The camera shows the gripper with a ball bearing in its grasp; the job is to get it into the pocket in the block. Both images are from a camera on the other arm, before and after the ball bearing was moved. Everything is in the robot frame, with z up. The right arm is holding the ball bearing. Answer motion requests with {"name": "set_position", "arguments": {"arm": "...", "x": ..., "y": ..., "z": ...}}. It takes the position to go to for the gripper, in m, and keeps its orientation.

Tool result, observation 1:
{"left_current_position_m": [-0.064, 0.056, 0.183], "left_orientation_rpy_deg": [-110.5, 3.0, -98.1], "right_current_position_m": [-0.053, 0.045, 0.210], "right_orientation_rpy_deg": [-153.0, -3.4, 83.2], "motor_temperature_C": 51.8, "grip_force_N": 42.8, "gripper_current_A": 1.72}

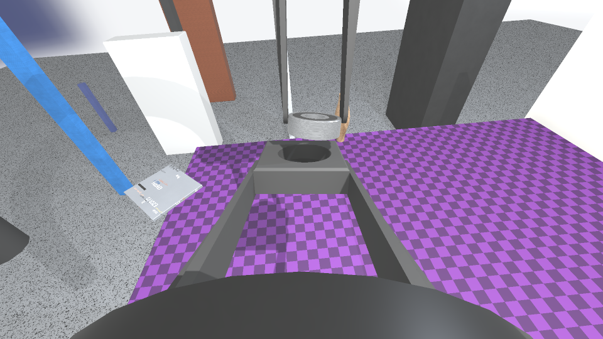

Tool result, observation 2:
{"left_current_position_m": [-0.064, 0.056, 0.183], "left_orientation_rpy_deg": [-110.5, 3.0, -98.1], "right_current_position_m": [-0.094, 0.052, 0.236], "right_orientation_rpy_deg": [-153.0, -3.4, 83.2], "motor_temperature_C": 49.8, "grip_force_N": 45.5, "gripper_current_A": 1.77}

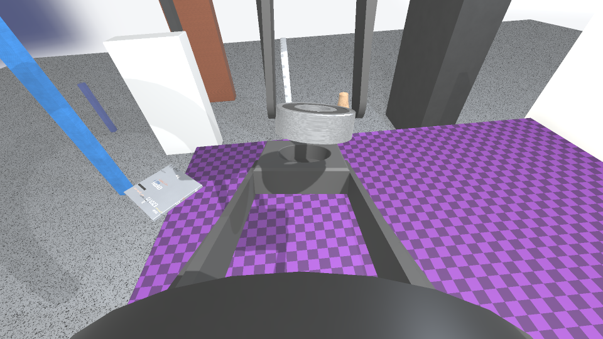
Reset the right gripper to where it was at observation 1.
{"name": "set_position", "arguments": {"arm": "right", "x": -0.053, "y": 0.045, "z": 0.210}}
